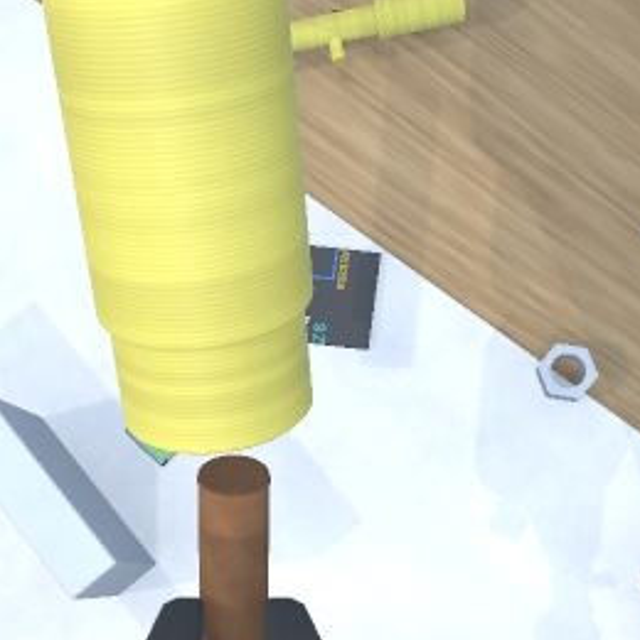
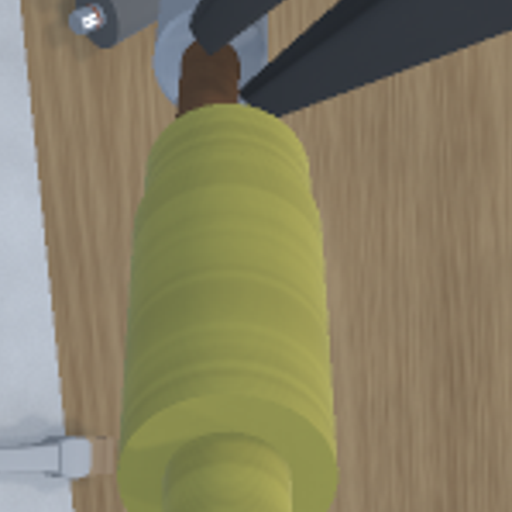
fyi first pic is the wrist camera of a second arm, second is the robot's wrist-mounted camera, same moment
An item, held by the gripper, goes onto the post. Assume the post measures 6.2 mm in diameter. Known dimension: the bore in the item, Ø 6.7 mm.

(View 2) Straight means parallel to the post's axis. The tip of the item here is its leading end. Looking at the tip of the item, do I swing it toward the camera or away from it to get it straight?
Away
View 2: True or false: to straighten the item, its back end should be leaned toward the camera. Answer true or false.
true
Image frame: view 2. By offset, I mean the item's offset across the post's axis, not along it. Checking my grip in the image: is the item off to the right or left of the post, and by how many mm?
Right, 2 mm
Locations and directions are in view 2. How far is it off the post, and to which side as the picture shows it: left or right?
2 mm to the right
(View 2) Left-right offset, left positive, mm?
-2 mm
